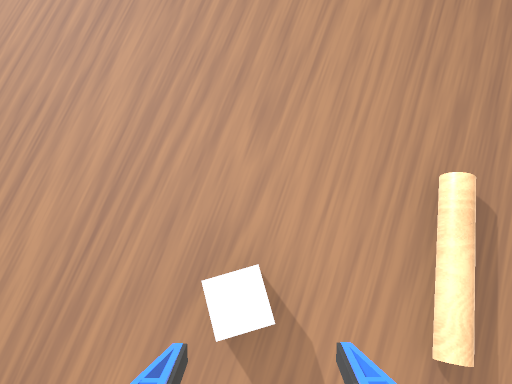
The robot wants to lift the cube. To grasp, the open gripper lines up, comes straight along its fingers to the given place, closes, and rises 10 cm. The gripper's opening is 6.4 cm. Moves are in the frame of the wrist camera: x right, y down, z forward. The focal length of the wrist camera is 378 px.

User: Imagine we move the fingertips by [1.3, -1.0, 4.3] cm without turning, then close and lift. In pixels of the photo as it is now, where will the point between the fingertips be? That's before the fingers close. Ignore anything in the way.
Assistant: [284, 299]

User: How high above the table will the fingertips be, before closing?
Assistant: 0.6 cm

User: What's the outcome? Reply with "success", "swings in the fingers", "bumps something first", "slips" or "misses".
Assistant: bumps something first
